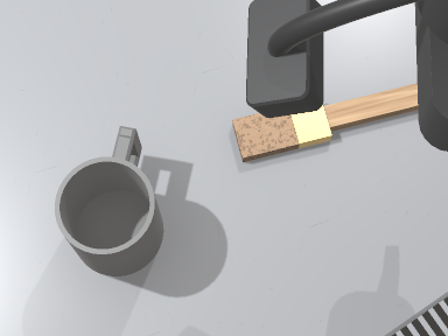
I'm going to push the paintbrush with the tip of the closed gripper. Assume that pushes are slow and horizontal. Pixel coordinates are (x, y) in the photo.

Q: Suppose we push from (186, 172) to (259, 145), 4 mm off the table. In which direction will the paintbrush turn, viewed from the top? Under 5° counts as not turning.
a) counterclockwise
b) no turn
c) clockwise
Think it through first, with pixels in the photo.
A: In the photo, it goes mostly right.
The center of mass is at (322, 120).
The push's line passes through the center of mass.
Pushing right, through the center of mass, slides it with almost no turn.
Answer: b
